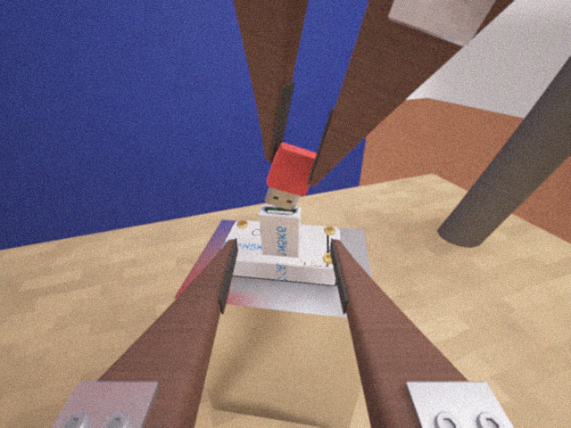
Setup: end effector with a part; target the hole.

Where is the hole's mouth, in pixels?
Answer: [280, 210]
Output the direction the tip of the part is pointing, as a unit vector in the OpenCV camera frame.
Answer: [-0.32, 0.78, 0.55]
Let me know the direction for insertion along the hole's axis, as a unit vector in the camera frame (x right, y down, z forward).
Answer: [0.02, 0.84, 0.54]
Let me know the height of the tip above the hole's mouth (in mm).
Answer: 3.0 mm
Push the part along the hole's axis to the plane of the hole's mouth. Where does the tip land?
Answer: [279, 210]
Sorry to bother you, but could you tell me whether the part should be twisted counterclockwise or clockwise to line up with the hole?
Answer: Clockwise
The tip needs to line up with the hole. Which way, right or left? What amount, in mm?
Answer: Right, 0.1 mm
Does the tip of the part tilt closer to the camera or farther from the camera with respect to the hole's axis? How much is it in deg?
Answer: Farther, 3.1°
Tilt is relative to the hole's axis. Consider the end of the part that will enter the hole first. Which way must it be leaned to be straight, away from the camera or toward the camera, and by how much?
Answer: Toward the camera, 3.1°
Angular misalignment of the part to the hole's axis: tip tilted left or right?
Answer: Left
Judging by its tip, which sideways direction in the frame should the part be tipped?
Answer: Right
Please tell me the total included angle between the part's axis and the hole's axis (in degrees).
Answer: 19.5°
